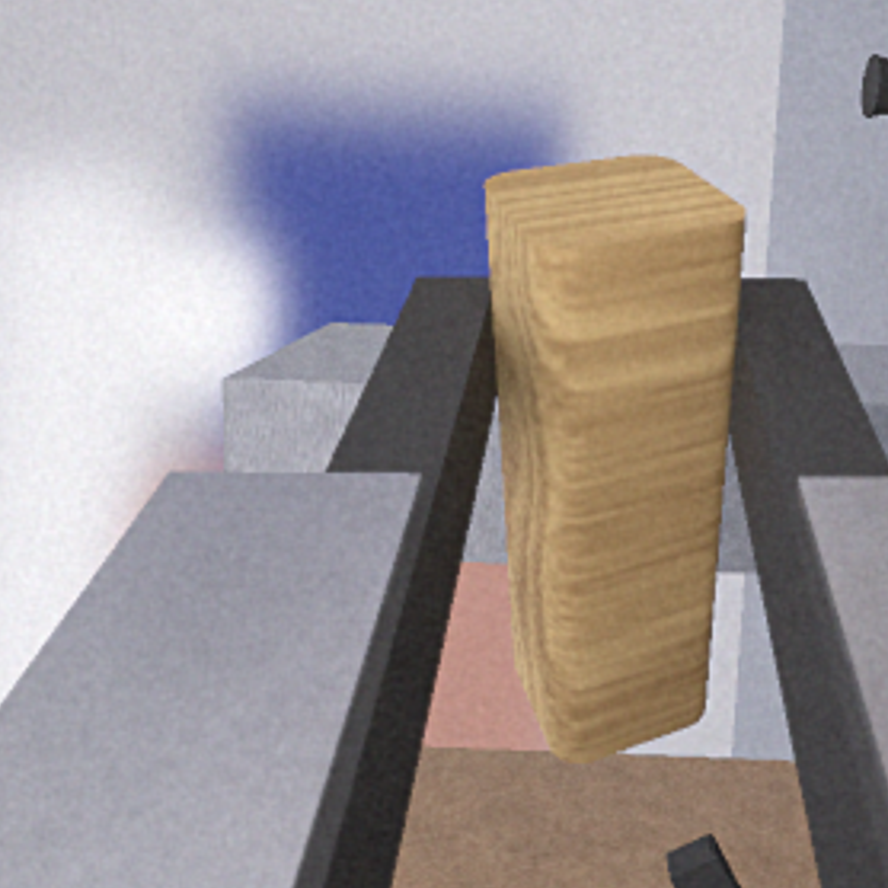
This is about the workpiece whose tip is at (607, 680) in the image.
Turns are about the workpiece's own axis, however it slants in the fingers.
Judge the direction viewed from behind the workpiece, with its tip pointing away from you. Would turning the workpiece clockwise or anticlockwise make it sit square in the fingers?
clockwise
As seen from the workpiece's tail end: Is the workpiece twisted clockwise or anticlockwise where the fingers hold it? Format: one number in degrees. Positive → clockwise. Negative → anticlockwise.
-23
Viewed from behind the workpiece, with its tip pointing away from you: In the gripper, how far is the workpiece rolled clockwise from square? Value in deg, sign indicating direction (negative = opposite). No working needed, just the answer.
-23
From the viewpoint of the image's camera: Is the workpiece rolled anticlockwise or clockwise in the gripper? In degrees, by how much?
23 deg anticlockwise
